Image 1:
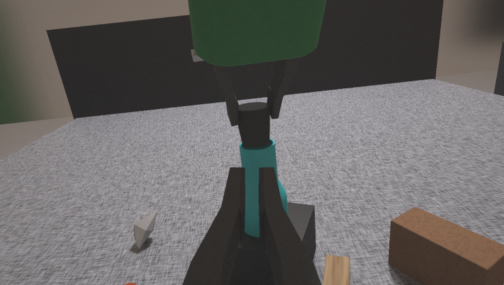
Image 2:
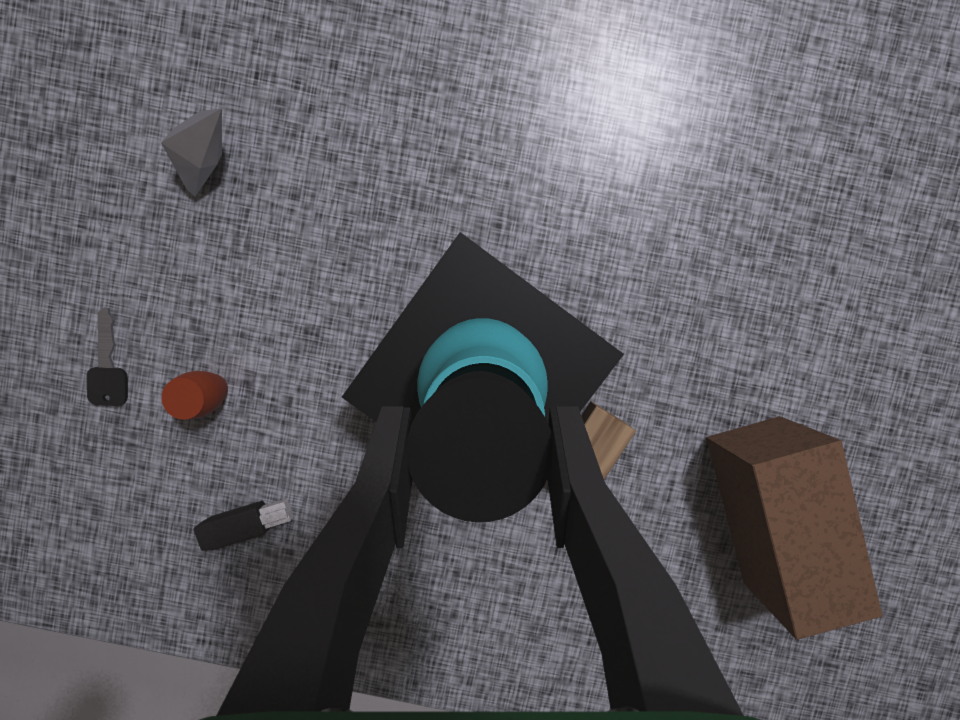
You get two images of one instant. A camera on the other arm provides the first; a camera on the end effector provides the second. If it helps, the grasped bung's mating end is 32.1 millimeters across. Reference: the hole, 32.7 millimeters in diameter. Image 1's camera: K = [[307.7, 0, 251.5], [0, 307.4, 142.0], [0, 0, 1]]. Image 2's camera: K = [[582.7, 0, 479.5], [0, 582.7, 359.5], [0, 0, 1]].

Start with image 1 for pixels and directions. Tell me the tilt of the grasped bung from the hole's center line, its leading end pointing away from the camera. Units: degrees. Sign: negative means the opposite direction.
0
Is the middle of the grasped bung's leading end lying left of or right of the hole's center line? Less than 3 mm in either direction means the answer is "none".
none
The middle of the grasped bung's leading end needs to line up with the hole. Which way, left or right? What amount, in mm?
1.0 mm right
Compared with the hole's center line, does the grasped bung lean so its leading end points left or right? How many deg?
0°
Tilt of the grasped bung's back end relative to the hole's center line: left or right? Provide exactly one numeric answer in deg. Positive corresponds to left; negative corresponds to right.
0
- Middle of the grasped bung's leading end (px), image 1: (255, 142)
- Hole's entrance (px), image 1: (257, 143)
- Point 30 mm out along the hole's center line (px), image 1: (254, 115)
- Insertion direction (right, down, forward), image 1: [0.10, 0.93, 0.34]
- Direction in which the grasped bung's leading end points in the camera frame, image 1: [0.10, 0.93, 0.34]
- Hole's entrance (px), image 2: (483, 417)
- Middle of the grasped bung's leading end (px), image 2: (480, 418)
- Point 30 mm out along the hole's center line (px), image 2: (484, 441)
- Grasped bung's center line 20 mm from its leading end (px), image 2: (480, 433)
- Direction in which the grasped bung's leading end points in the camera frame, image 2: [0.00, -0.10, 0.99]
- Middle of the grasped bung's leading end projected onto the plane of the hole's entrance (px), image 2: (480, 417)
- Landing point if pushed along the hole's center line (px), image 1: (256, 143)
